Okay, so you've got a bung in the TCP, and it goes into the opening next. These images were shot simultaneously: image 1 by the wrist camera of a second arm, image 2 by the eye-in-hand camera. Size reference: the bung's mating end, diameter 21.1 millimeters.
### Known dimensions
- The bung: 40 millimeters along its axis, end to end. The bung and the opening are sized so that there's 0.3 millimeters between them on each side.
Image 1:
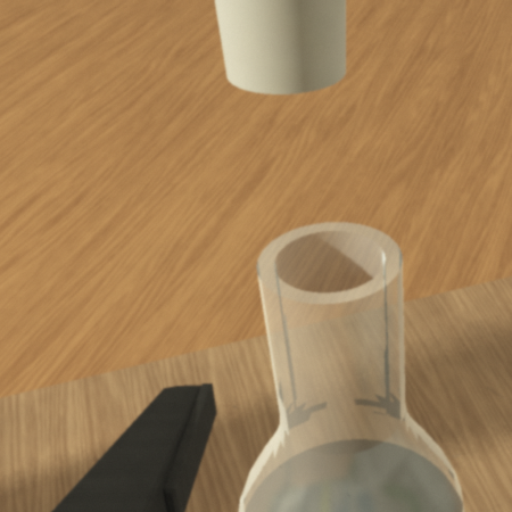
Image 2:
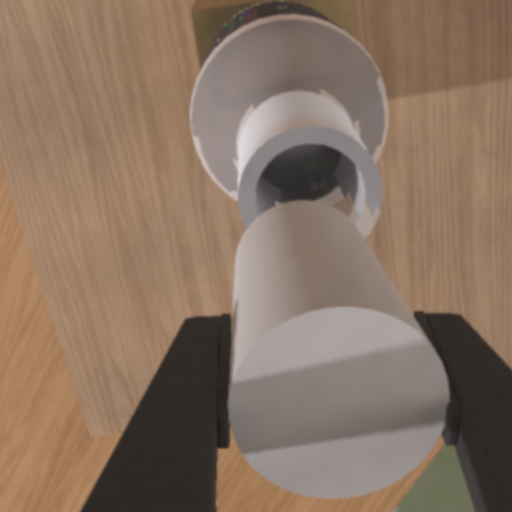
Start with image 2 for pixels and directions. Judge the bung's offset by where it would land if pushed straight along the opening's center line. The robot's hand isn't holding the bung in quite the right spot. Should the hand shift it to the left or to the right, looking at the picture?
It should shift it to the right.
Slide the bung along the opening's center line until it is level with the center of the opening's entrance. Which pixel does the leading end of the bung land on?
(288, 191)
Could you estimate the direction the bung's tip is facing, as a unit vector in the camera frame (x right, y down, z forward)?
[-0.03, -0.34, 0.94]
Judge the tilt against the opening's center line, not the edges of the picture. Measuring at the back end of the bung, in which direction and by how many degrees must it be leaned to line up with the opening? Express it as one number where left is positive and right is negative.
+2°
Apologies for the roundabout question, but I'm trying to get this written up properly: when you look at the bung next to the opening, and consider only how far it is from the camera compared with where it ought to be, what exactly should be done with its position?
Move it farther from the camera
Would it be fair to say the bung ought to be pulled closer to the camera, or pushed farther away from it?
pushed
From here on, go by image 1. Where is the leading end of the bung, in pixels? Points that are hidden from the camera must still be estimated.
(286, 72)
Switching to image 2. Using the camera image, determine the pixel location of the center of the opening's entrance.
(310, 197)
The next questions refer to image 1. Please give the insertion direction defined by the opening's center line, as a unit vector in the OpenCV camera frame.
[0.02, 0.79, 0.61]
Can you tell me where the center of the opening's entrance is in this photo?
(329, 260)
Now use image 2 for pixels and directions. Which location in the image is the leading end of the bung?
(301, 263)
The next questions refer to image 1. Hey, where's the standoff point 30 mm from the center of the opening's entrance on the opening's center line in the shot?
(317, 116)
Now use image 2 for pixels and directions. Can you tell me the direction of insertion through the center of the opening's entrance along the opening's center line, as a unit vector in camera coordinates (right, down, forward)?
[0.00, -0.35, 0.94]
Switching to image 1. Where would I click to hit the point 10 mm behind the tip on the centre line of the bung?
(281, 11)
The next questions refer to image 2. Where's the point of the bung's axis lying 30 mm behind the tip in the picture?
(326, 361)
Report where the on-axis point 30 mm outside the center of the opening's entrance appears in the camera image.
(324, 253)
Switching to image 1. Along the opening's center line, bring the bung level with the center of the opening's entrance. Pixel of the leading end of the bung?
(307, 258)
